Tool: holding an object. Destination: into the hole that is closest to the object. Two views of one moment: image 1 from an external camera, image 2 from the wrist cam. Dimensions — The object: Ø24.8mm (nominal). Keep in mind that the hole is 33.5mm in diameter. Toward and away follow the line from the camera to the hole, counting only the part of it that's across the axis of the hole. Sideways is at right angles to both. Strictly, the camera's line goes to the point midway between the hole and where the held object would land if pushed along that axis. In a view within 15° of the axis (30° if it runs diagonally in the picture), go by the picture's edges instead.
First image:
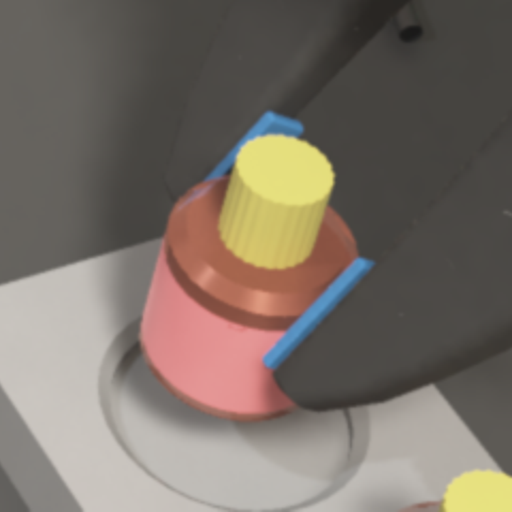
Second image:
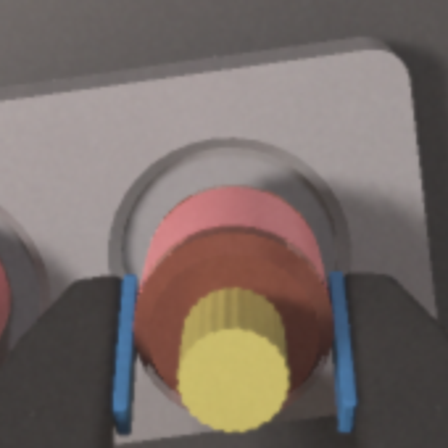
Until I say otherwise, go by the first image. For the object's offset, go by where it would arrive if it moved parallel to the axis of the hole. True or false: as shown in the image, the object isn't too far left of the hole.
False
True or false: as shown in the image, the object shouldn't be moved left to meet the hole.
True
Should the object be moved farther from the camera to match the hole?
Yes
